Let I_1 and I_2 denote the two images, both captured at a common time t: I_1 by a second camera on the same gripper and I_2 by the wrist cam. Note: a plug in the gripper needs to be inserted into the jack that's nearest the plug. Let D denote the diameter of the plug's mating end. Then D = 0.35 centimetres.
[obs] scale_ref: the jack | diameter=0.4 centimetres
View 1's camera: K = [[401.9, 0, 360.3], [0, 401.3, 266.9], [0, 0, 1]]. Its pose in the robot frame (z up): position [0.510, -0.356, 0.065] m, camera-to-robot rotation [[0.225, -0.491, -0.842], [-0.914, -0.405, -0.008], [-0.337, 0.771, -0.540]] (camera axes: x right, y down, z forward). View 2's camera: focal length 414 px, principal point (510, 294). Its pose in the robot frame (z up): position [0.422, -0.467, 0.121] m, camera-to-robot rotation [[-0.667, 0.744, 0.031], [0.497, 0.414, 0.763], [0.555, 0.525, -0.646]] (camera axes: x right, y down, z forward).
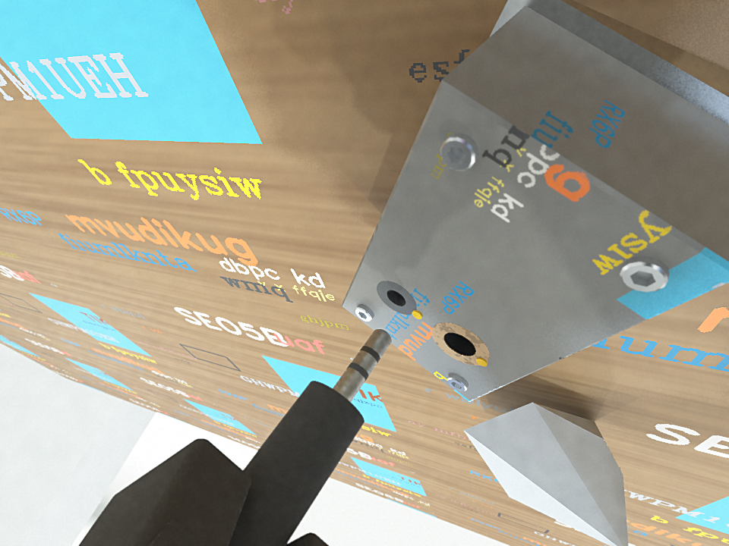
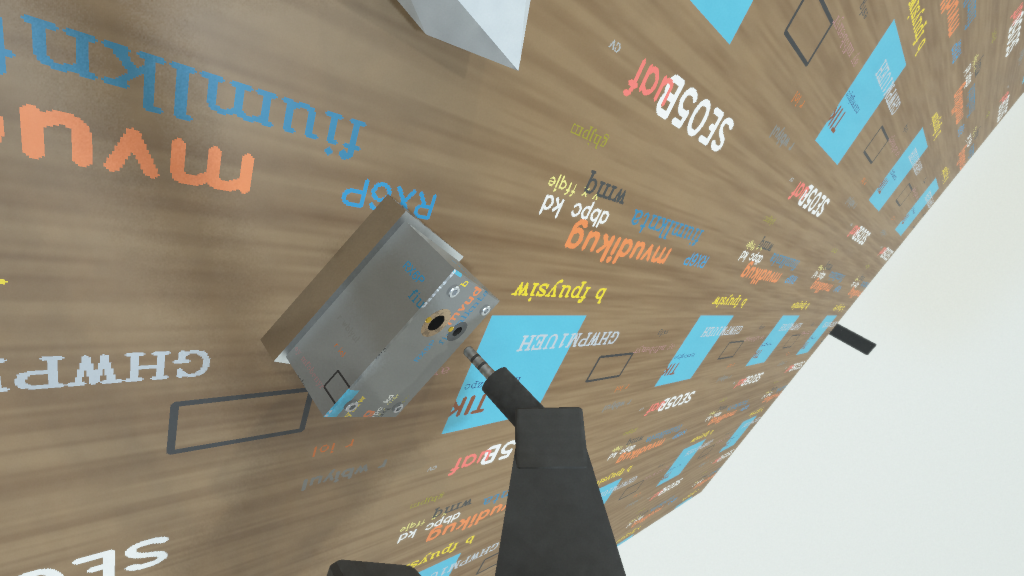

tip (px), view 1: (384, 334)
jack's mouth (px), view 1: (396, 298)
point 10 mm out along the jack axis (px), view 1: (366, 338)
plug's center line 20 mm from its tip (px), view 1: (312, 437)
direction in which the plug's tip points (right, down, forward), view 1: [0.55, -0.65, 0.52]
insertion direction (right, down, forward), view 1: [0.56, -0.65, 0.52]
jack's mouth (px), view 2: (457, 331)
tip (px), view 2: (466, 349)
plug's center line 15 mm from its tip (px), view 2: (496, 381)
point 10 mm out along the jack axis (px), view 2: (475, 351)
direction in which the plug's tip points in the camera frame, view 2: [-0.66, -0.61, 0.44]
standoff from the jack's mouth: 7.9 mm
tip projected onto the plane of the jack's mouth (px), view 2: (451, 333)
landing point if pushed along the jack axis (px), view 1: (407, 301)
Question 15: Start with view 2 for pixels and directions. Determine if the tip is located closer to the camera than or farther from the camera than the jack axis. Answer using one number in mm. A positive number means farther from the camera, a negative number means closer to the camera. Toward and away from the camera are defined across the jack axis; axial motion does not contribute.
-1.7
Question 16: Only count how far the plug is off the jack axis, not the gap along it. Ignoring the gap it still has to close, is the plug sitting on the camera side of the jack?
Yes
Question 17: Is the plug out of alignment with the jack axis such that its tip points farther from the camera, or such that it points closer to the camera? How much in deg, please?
0.6° farther
